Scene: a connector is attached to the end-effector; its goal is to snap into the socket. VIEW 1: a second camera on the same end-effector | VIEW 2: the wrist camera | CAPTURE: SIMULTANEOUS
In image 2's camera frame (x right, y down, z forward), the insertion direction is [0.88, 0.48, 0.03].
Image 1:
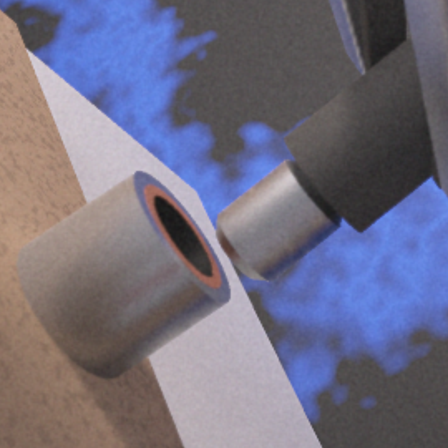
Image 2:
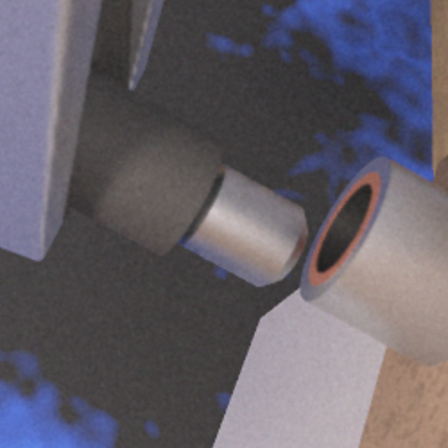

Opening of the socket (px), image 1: (183, 236)
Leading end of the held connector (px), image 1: (236, 255)
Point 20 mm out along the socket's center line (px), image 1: (327, 139)
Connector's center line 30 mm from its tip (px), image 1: (422, 105)
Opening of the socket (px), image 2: (343, 228)
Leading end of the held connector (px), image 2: (289, 252)
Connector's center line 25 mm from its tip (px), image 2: (109, 153)
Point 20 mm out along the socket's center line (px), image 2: (187, 142)
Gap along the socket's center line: 2.1 mm
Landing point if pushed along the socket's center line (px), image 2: (304, 260)
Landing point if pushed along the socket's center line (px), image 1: (222, 264)
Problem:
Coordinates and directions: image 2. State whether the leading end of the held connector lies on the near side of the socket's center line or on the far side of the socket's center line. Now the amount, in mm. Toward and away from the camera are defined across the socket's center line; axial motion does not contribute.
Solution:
Far side, 7.9 mm
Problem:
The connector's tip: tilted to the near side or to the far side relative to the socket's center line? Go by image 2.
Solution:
Far side
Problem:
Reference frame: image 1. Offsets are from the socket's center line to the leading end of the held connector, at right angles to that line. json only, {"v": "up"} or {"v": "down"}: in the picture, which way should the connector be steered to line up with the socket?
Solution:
{"v": "up"}
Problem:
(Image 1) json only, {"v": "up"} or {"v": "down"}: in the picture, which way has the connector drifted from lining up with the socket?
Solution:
{"v": "down"}
